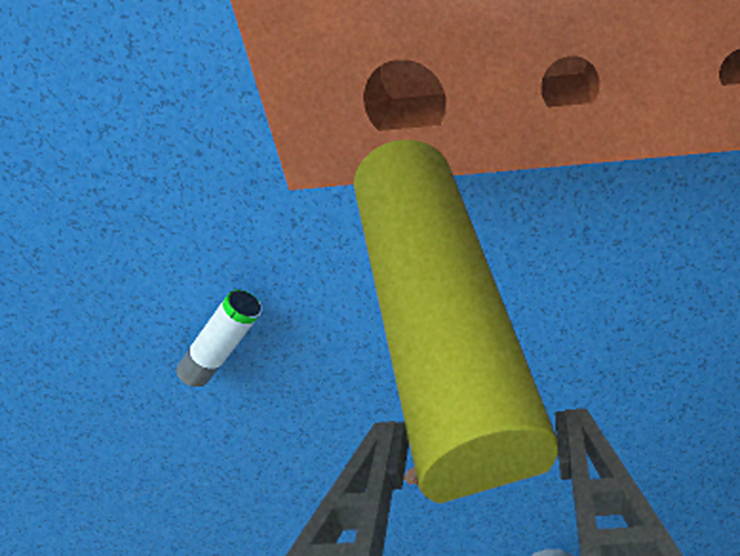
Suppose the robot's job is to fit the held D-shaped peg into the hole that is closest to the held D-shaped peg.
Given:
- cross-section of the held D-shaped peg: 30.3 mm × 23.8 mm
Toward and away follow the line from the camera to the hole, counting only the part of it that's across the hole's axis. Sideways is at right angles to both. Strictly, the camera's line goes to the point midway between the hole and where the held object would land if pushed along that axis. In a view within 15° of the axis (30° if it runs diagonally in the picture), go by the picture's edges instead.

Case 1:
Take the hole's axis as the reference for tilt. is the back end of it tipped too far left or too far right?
right

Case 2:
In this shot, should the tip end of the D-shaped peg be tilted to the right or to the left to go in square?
It should be tilted to the right.

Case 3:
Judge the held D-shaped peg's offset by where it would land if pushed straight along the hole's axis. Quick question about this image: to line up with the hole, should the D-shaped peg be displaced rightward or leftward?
It should be displaced leftward.

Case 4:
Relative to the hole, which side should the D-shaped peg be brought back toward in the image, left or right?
Left

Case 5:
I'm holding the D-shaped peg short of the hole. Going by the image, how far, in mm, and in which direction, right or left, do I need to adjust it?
8.1 mm, left

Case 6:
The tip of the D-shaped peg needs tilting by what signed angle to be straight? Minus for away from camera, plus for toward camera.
-5°

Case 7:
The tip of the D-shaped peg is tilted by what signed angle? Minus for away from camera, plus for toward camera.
+5°

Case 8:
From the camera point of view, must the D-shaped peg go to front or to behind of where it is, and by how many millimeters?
To behind, 4.5 mm
